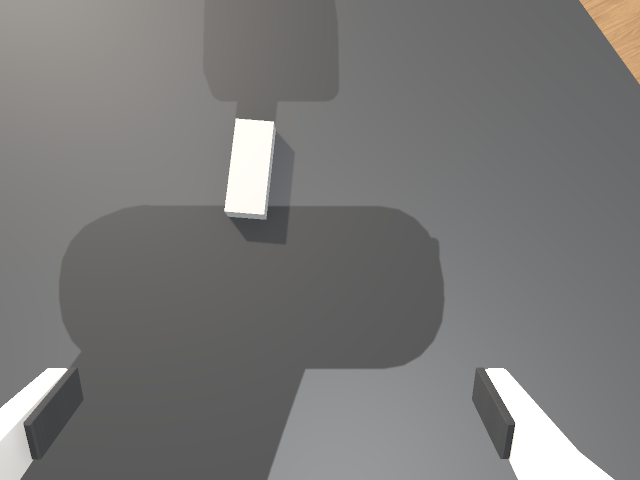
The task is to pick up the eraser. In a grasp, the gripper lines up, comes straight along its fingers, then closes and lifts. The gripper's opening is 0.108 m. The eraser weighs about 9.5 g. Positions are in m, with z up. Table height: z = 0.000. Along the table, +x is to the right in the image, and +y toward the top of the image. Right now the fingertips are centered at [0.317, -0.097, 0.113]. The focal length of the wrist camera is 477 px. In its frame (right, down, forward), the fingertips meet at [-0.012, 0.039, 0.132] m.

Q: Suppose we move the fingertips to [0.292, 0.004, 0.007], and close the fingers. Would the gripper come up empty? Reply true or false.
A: false
